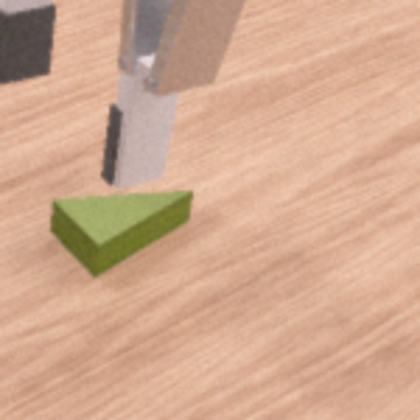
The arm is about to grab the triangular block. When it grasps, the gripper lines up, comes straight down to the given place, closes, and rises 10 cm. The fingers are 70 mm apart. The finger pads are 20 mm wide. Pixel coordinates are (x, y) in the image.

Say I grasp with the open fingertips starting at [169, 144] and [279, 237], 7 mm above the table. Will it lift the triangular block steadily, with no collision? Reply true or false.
false
